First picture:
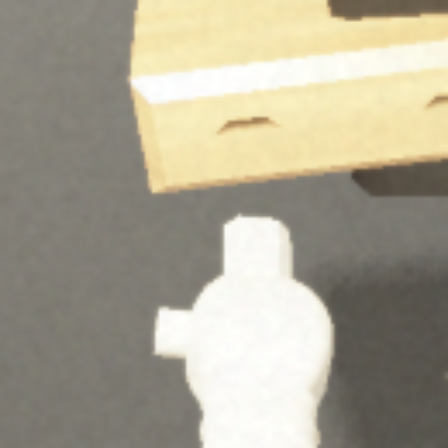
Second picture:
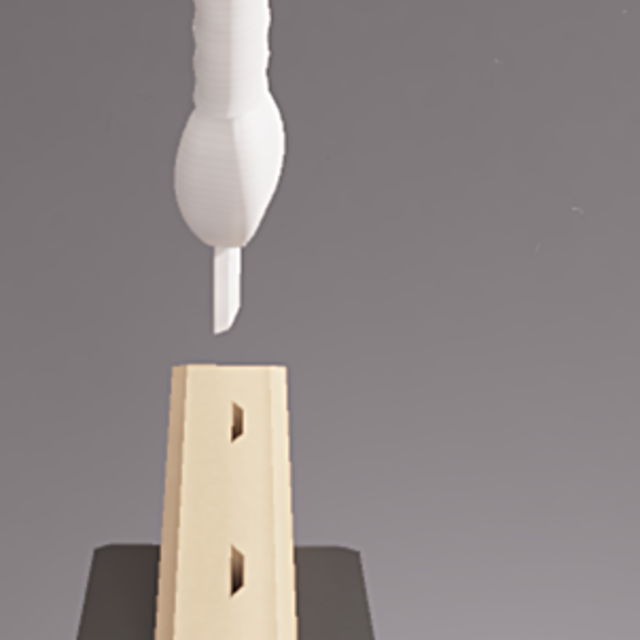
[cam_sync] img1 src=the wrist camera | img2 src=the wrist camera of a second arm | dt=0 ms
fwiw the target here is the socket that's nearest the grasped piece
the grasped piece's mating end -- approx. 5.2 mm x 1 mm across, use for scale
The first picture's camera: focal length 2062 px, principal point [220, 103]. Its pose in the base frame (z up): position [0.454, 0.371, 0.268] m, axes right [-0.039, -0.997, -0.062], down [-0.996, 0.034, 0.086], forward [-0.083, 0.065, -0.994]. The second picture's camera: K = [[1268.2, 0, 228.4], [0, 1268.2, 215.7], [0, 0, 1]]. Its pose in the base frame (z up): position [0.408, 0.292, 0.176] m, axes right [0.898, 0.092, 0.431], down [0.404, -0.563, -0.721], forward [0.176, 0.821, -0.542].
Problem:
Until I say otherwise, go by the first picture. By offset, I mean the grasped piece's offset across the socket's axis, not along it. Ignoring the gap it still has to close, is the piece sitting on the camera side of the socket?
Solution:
No

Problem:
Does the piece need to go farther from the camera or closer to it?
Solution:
Closer to the camera, by 1 mm.

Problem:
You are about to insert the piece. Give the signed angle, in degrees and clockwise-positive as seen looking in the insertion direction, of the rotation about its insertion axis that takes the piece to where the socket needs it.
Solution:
-16°

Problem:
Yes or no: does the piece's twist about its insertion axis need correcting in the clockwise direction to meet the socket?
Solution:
No

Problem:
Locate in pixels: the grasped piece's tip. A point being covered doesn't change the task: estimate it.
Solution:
[258, 223]

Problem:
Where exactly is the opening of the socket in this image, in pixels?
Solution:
[247, 124]

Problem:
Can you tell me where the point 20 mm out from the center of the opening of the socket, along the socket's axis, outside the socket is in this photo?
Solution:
[247, 259]

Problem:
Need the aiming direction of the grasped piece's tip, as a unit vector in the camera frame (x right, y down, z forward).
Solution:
[0.01, -0.50, 0.87]

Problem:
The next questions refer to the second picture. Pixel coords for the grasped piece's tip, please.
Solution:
[228, 316]

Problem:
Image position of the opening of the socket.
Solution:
[237, 421]

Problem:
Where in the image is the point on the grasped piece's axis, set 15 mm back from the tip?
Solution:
[229, 176]

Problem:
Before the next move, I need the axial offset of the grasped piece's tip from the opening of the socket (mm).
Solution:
14

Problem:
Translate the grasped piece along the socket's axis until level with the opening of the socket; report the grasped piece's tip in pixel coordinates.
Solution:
[227, 426]

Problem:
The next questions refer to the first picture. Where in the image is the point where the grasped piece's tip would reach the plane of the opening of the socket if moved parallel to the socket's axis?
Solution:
[257, 133]
